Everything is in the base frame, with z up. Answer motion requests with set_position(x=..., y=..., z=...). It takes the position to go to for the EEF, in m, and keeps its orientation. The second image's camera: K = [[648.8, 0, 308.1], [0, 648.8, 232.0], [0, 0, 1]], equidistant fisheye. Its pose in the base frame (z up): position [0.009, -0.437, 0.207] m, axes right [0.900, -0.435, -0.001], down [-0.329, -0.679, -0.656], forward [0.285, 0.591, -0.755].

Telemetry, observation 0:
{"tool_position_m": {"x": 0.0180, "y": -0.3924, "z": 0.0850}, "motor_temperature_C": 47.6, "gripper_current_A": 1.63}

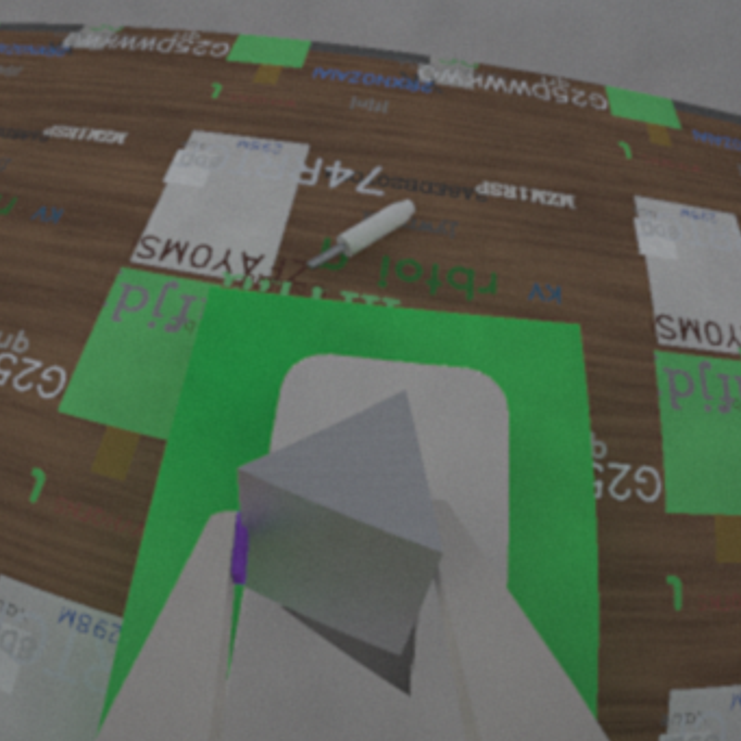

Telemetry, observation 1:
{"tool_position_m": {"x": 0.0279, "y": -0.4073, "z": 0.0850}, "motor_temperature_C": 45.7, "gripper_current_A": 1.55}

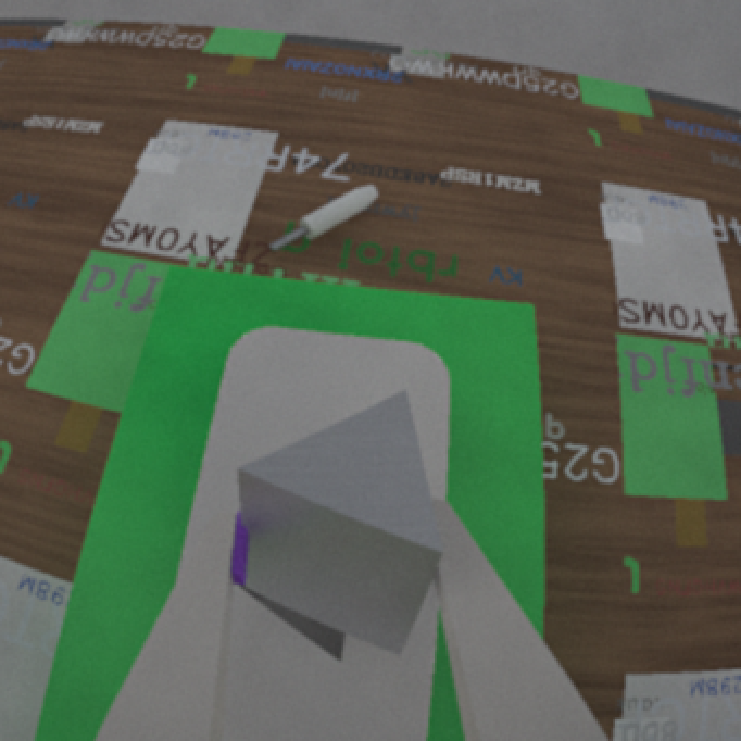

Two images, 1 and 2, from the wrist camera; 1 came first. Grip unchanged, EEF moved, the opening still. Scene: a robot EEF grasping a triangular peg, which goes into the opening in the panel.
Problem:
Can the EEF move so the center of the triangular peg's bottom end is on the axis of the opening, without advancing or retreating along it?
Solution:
set_position(x=0.0223, y=-0.4010, z=0.0850)
